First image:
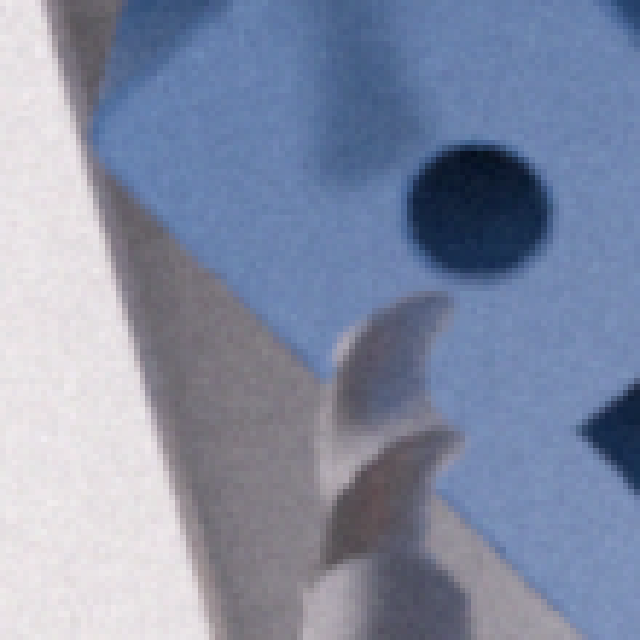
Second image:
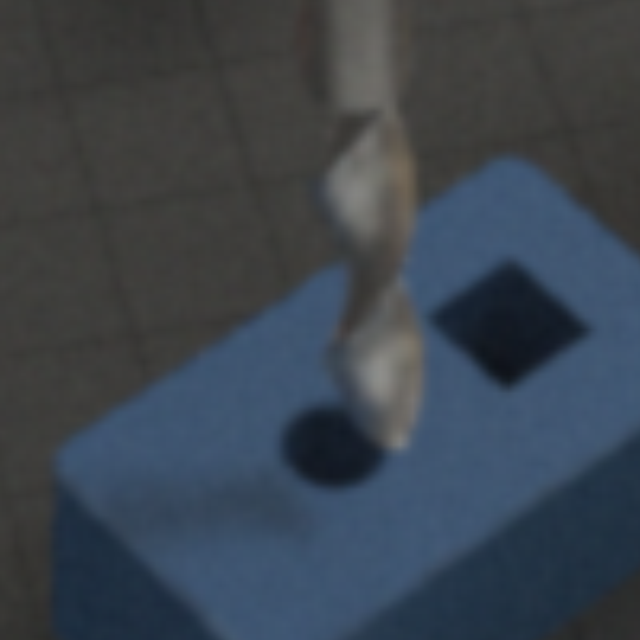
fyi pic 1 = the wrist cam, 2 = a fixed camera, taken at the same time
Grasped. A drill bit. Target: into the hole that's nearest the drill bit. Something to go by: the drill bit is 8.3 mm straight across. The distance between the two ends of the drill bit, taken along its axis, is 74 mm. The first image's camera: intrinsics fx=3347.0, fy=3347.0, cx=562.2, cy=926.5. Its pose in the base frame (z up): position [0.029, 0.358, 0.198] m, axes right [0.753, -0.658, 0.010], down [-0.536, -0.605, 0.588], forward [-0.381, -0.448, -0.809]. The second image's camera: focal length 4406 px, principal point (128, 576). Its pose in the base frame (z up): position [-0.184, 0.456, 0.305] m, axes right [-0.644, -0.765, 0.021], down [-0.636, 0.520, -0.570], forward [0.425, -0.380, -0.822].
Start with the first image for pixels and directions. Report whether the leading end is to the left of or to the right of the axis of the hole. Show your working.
Leading end at (396, 333), hole at (477, 214)
Gap along the axis ≈ 10.5 mm
Pushed straight in, it lands at (401, 257)
Its miss has a component of 73.8 px left
Scale that way ≈ 16.31 px/mm
Offset = 73.8 / 16.31 = 4.5 mm
=> Left

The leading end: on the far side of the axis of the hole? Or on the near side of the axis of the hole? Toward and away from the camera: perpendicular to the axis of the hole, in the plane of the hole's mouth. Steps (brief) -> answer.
The first image: leading end at (396, 333), hole at (477, 214)
The second image: leading end at (375, 414), hole at (333, 443)
Let g be the gap along the axis, d the offset away from the first image's camera, and s the offset to the right in the first image
s ≈ -4.5 mm
In the first image it looks 7.0 mm out along the axis: 0.41 g + 0.91 d + 0.02 s = 7.0
In the second image it looks 2.7 mm out along the axis: 0.6 g + 0.02 d + 0.8 s = 2.7
Solving: g = 10.4 mm, d = 3.1 mm
=> Far side

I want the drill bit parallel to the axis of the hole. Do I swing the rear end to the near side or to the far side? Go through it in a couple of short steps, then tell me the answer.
If it were straight, the drill bit would be seen about 26° from end-on
It's seen about 20° from end-on
Its rear end leans 26 - 20 = 6° to the near side, so its leading end points to the far side
=> Far side
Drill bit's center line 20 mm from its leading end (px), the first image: (393, 462)
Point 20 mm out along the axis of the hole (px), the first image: (473, 362)
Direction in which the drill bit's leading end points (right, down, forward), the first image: [-0.03, -0.50, 0.86]
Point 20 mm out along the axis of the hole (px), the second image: (347, 295)
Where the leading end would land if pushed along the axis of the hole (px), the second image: (367, 489)

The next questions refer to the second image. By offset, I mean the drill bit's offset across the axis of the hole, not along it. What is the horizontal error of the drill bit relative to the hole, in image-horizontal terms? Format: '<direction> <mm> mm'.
right 3.2 mm
